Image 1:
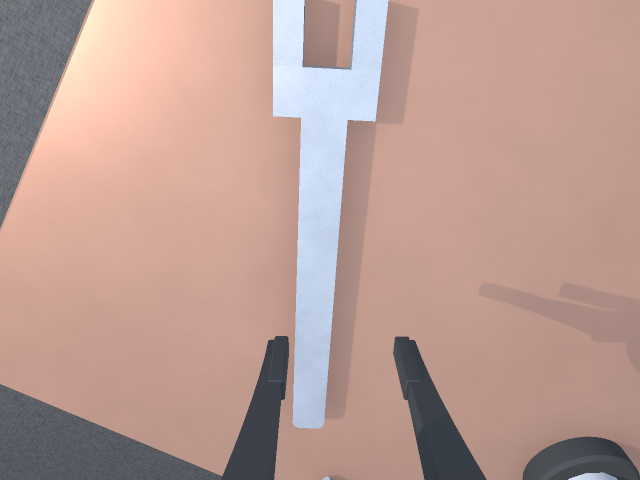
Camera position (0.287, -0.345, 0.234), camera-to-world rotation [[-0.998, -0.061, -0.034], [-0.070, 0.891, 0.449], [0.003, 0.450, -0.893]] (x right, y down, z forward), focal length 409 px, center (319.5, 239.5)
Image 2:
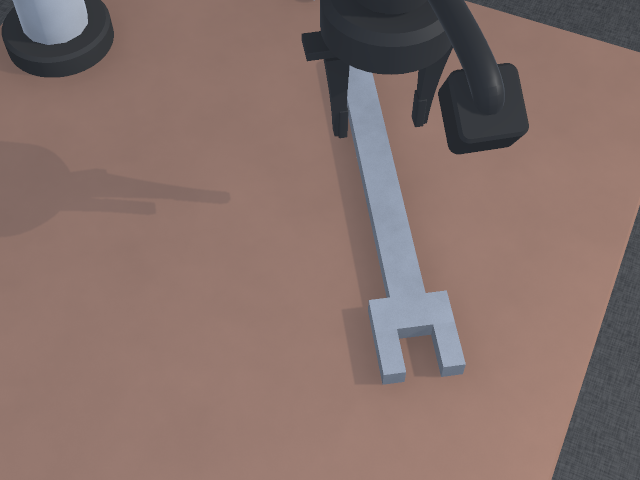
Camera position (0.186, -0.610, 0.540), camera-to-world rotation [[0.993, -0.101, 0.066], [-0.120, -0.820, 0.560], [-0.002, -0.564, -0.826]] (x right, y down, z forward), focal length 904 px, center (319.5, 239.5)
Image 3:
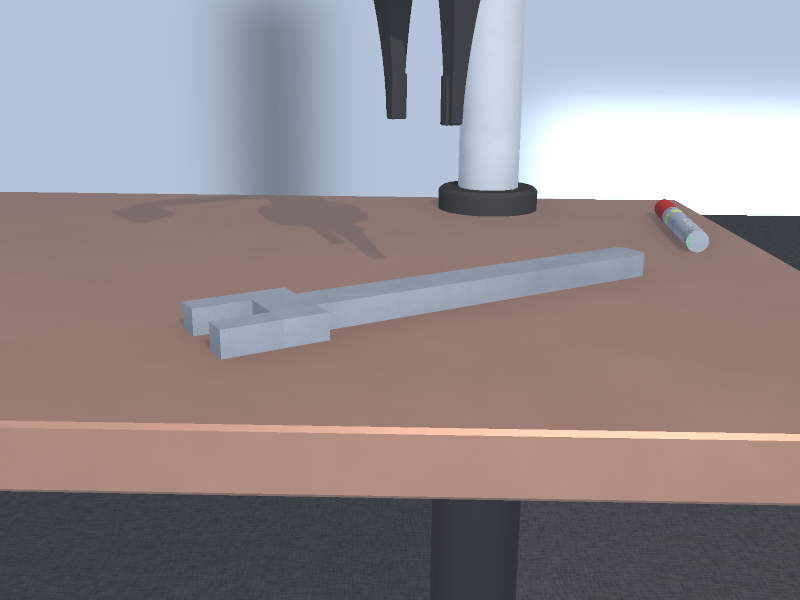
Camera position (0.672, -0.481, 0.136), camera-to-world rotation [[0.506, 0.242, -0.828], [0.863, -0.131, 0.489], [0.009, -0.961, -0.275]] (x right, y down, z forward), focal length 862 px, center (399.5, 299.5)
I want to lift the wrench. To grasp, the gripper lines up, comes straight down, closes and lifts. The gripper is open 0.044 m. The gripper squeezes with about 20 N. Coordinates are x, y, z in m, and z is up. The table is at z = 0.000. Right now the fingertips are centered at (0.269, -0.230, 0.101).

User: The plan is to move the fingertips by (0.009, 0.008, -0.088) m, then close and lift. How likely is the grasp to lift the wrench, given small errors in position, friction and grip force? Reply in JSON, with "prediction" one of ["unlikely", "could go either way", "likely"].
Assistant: {"prediction": "could go either way"}

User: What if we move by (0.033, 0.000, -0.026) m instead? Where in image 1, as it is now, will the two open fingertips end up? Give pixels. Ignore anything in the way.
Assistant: (221, 304) and (315, 304)

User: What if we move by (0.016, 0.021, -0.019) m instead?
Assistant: (255, 350) and (347, 350)

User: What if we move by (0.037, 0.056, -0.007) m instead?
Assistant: (210, 420) and (299, 420)

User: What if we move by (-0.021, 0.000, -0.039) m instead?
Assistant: (334, 295) and (421, 295)
